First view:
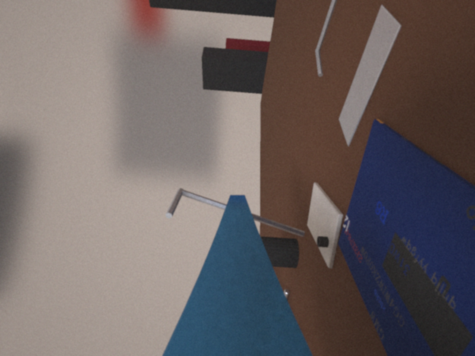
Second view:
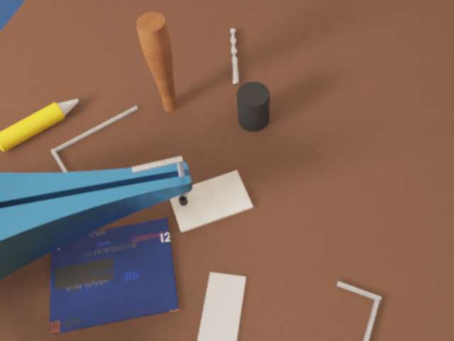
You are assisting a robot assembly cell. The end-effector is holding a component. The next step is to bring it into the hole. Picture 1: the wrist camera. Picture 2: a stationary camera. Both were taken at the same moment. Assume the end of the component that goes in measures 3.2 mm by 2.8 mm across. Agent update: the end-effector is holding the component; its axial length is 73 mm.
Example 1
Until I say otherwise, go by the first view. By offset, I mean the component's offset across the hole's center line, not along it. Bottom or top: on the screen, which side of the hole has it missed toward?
top
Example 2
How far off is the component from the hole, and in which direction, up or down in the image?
3.4 mm up
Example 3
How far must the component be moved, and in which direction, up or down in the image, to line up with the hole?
3.4 mm down
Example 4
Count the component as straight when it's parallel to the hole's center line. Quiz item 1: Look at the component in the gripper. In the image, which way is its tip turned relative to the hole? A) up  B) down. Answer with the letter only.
B
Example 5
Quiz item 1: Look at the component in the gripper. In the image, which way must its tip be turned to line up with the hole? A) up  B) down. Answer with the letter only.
A
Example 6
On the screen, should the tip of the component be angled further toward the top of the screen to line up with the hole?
Yes
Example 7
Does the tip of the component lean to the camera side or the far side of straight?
It leans to the far side, by 8°.
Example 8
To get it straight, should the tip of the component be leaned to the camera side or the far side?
Lean it 8° to the camera side.
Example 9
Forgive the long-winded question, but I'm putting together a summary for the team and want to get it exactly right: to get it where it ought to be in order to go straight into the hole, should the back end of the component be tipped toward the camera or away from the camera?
Away
